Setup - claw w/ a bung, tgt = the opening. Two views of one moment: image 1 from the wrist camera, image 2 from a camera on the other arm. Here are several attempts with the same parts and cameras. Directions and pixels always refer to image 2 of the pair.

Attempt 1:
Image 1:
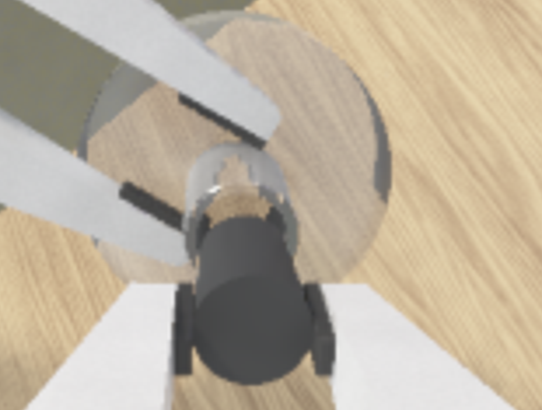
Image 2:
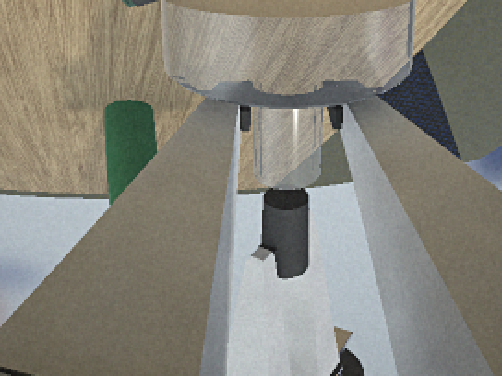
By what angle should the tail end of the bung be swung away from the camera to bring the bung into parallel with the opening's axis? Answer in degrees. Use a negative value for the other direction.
0
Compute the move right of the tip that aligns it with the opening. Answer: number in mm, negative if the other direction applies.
0
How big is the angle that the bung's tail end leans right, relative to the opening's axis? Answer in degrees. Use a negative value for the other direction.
0
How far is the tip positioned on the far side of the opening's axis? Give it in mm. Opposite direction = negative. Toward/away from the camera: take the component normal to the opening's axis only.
0
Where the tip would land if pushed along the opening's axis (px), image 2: (286, 172)

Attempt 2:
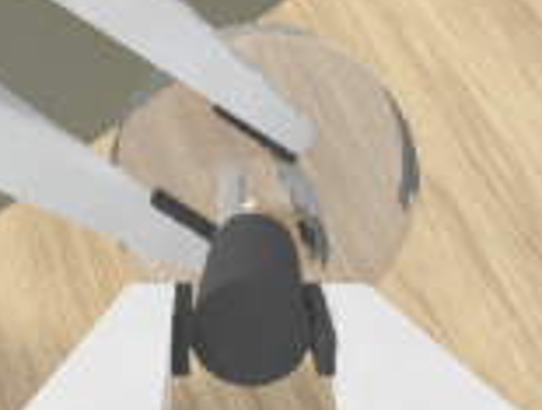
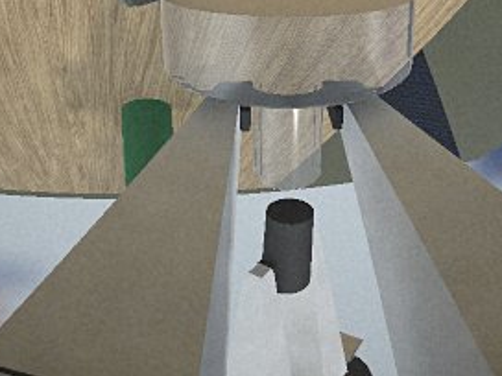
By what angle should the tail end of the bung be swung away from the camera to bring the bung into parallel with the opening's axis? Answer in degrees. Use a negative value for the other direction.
1
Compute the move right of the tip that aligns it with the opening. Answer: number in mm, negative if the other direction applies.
-1
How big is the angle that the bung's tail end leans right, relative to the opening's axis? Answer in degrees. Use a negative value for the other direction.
-2
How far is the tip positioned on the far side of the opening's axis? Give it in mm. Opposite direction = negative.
-5
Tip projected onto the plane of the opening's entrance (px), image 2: (290, 182)

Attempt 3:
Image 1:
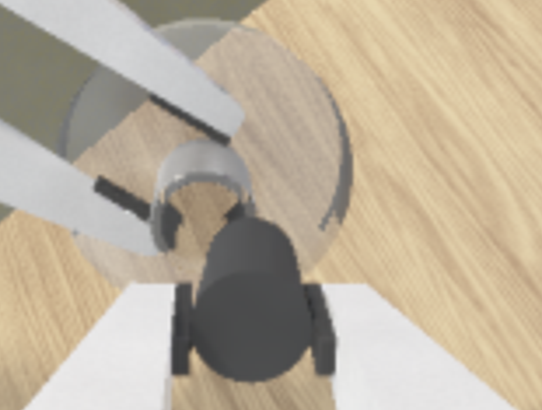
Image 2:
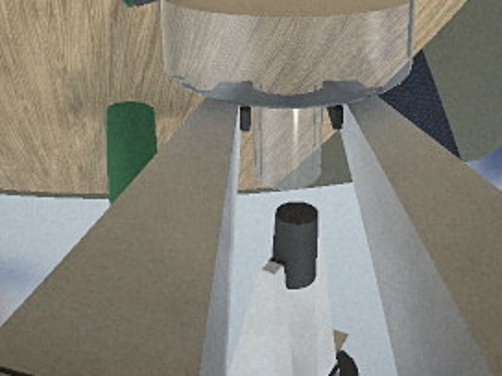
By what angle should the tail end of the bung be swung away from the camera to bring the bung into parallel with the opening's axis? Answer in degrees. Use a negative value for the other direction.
3
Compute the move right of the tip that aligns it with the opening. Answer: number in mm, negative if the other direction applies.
-4
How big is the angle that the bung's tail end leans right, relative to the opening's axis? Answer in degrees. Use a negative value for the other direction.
-1
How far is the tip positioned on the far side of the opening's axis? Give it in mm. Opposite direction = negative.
7
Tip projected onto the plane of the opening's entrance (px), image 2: (298, 161)

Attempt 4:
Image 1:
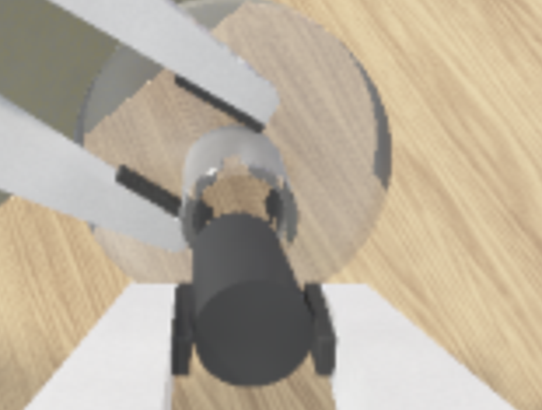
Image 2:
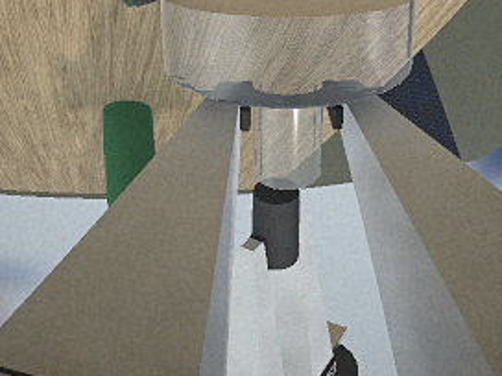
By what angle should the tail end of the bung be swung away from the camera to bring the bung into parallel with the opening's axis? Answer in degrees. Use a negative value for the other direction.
-3
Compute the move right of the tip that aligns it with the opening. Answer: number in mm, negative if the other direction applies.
3
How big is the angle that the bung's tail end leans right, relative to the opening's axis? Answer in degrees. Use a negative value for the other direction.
-1
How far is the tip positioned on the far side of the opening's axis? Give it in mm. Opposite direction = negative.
1
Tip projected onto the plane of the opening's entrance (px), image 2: (276, 171)

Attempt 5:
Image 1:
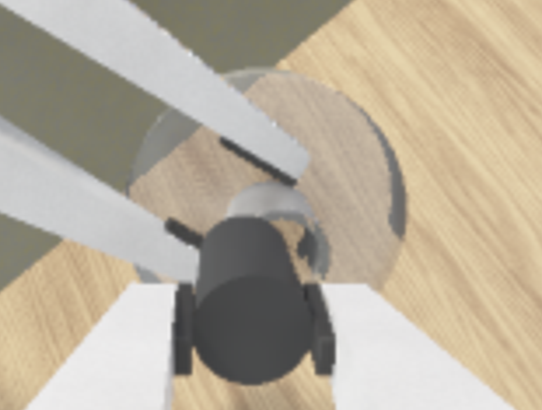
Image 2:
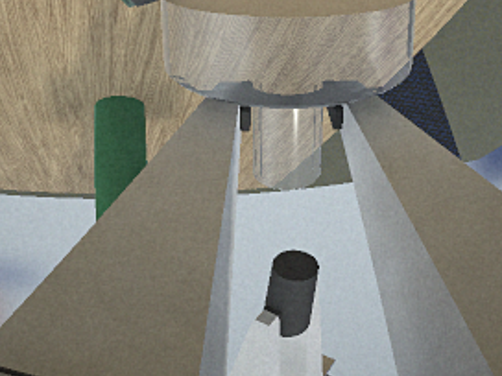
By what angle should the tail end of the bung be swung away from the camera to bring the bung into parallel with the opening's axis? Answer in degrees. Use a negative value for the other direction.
-2
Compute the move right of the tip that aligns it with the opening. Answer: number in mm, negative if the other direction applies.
-4
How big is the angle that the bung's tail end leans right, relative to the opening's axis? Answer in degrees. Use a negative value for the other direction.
-5
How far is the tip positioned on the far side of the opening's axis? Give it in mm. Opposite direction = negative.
-12
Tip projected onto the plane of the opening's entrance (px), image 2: (298, 193)

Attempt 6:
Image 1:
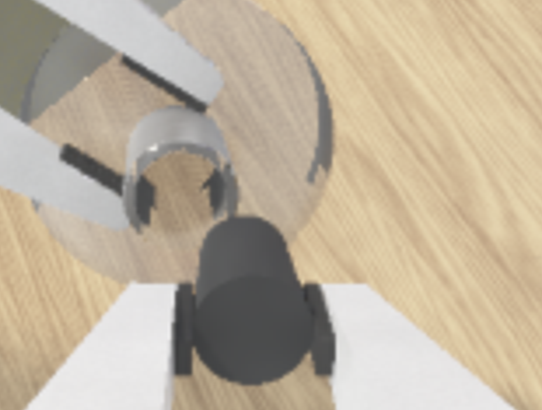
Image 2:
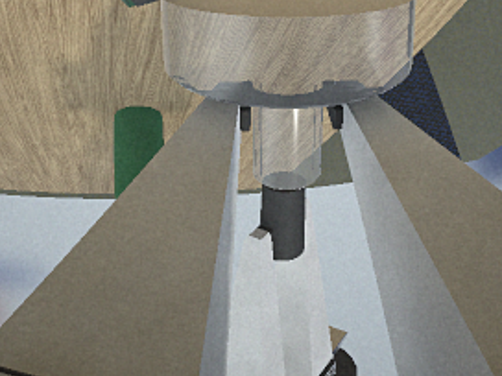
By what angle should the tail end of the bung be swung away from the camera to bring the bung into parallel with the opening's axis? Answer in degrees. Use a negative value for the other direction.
3
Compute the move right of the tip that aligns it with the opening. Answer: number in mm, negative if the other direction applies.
1
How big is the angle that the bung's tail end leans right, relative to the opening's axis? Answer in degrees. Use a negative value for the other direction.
-1
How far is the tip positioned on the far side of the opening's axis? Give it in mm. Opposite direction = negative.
12
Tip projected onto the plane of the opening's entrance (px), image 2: (284, 153)
